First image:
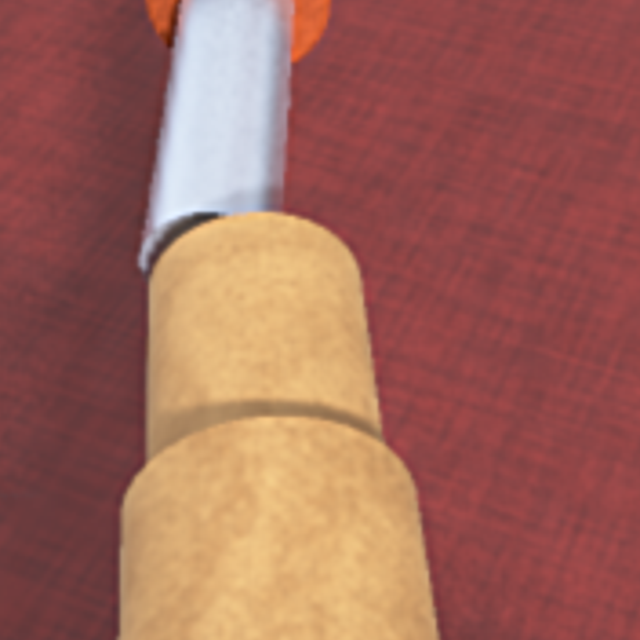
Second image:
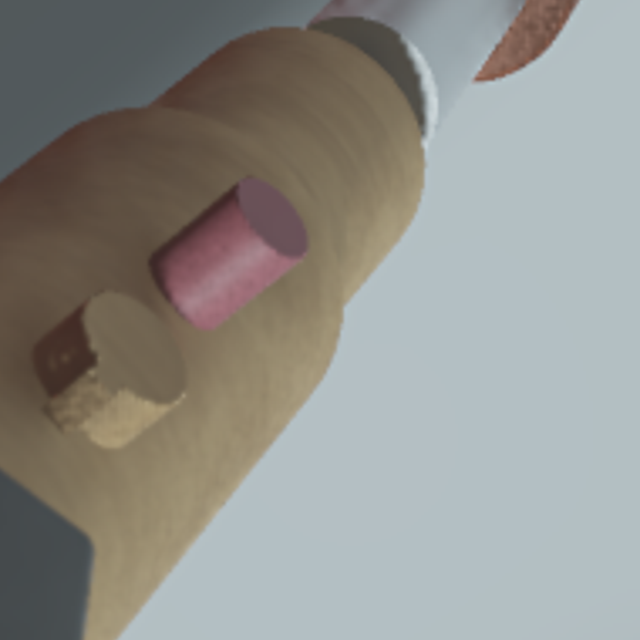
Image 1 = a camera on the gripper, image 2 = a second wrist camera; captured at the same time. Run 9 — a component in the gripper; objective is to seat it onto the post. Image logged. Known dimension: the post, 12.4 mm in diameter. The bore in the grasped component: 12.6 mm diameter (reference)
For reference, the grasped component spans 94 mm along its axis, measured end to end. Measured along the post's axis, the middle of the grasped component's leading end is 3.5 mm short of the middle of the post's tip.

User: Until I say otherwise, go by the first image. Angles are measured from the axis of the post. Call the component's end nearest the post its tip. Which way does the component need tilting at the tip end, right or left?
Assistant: Right
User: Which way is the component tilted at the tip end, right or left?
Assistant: Left
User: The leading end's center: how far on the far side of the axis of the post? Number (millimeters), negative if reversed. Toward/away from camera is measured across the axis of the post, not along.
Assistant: -0.7
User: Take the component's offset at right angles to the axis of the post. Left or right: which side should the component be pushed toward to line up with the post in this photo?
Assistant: left
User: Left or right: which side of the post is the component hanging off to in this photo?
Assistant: right
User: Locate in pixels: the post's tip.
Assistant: (209, 265)
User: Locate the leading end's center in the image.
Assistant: (255, 290)
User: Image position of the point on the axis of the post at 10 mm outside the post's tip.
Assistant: (201, 344)
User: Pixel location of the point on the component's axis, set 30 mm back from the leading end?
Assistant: (274, 575)
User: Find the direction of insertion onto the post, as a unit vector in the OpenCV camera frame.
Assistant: [-0.01, -0.62, 0.78]
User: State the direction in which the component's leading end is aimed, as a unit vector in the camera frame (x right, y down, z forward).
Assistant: [-0.11, -0.64, 0.76]
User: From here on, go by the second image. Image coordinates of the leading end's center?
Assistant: (300, 154)
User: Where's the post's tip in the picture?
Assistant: (352, 101)
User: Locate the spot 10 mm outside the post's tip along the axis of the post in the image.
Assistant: (319, 141)
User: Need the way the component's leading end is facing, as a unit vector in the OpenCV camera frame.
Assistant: [0.31, -0.42, 0.85]
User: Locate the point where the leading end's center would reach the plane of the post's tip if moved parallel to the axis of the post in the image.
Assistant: (311, 140)
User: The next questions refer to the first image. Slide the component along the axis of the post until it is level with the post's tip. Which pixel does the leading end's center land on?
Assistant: (257, 263)
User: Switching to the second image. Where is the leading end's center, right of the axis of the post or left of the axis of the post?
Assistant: Left
